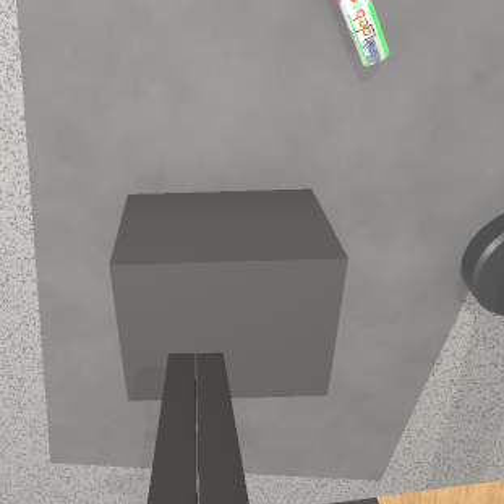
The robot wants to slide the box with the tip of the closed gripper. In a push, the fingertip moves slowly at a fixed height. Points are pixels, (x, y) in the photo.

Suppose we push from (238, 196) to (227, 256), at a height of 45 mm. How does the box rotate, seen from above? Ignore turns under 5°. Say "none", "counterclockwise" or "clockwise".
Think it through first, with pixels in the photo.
In the photo, it goes mostly down.
The center of mass is at (223, 290).
The push's line passes through the center of mass.
Pushing down, through the center of mass, slides it with almost no turn.
Answer: none
